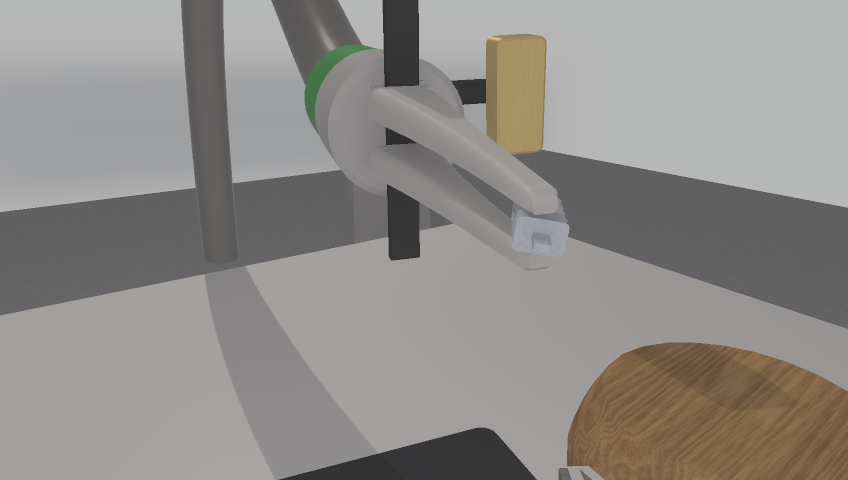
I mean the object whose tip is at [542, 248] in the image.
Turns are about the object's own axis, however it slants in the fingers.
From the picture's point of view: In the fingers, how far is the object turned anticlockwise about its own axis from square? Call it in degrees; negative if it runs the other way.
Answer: -7
